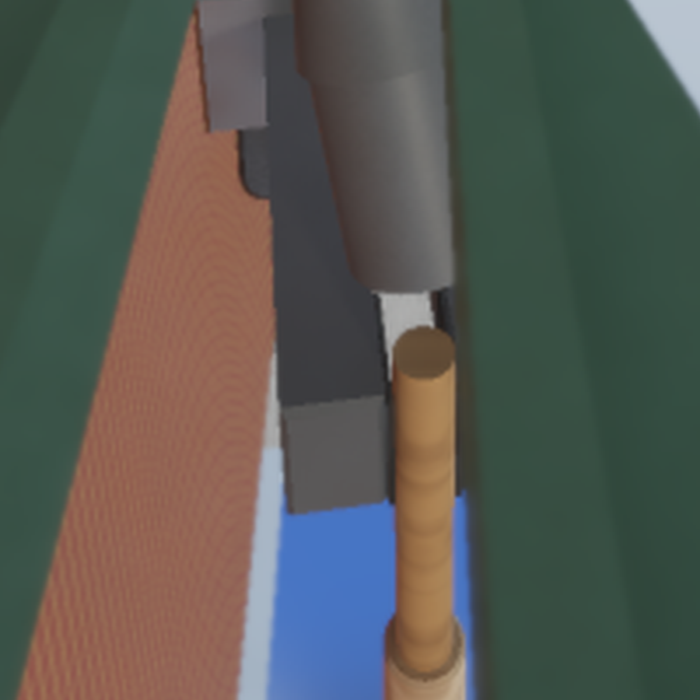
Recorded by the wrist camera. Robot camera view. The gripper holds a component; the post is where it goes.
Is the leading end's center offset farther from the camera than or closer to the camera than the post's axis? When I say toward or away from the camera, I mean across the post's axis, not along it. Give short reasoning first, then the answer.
Leading end at [426, 248], post at [423, 352]
Gap along the axis ≈ 12.7 mm
Pushed straight on, it lands at [426, 333]
Its miss has a component of 18.8 px farther from the camera
Scale that way ≈ 7.46 px/mm
Offset = 18.8 / 7.46 = 2.5 mm
Final answer: Farther
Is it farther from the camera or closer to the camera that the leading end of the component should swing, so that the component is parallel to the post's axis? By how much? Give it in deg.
Farther, 16°
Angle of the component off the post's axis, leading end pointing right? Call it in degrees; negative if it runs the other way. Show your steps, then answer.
Leading end at [426, 248]
20 mm back along its center line: [390, 78]
If it were straight, that would be at [426, 102]
The difference has a component of 36.6 px left
At about 9.16 px/mm, that's 36.6 / 9.16 = 4.0 mm
Its tail end leans asin(4.0 / 20) = 12° that way, so its leading end points right
Final answer: +12
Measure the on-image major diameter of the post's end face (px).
63 px
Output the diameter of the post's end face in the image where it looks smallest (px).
54 px
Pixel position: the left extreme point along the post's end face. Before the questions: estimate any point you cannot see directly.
[392, 352]
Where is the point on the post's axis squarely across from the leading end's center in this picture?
[423, 266]
